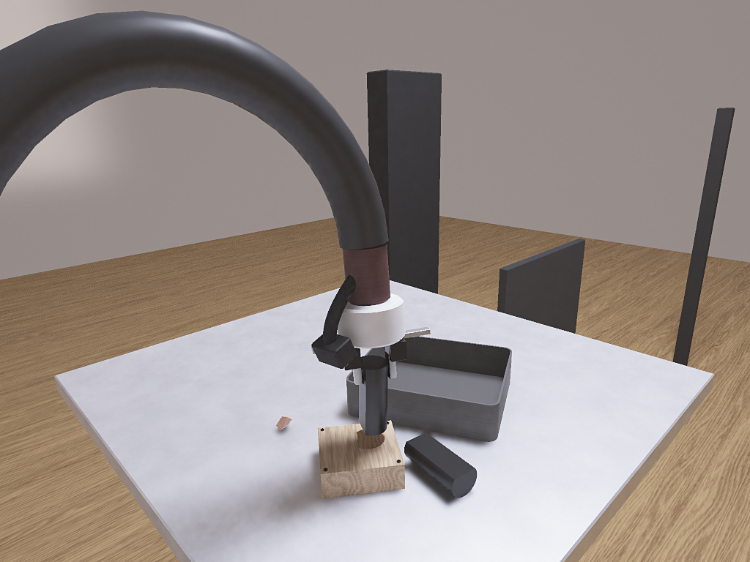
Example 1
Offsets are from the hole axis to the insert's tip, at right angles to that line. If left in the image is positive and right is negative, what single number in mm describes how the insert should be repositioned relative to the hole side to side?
+3.9 mm
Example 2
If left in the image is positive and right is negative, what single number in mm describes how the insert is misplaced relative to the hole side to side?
-3.9 mm
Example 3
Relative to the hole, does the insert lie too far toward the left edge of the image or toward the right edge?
It lies too far toward the right edge.
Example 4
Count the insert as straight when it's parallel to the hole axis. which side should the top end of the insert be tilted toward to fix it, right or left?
left
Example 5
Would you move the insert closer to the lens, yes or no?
No
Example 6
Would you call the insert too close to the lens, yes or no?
Yes
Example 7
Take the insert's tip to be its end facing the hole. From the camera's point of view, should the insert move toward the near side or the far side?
Toward the far side.
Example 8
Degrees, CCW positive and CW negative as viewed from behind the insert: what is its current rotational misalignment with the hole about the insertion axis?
8.1°
